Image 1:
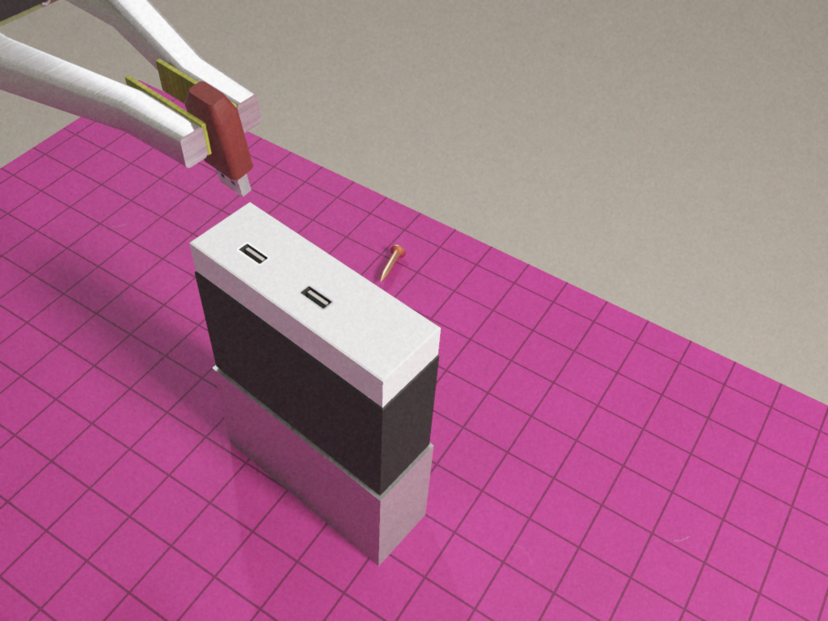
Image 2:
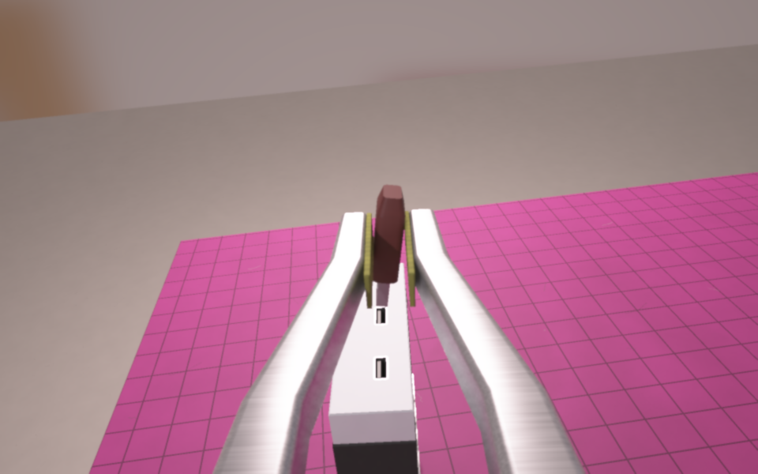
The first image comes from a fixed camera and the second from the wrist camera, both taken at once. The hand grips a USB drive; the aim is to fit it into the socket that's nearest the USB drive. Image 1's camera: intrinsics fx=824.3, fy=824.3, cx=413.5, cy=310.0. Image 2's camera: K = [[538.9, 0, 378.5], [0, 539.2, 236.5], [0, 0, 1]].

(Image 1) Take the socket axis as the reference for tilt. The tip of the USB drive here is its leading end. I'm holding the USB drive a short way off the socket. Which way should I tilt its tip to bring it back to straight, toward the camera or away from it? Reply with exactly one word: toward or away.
toward
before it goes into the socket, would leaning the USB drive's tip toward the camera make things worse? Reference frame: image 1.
no
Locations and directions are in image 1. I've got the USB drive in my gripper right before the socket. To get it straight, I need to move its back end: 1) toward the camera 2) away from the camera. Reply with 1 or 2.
2
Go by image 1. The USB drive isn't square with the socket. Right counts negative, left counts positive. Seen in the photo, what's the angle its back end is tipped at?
6°
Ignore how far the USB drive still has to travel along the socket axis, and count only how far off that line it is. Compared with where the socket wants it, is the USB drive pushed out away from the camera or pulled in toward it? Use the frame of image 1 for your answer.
Pulled in
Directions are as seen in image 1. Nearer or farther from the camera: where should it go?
farther
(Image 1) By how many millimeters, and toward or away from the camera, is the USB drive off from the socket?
1 mm toward the camera.
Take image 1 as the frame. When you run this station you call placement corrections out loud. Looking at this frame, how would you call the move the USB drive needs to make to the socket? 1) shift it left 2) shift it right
2
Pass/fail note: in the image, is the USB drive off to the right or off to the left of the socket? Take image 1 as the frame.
Off to the left
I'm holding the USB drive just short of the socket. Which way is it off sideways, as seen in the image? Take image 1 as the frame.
Left.
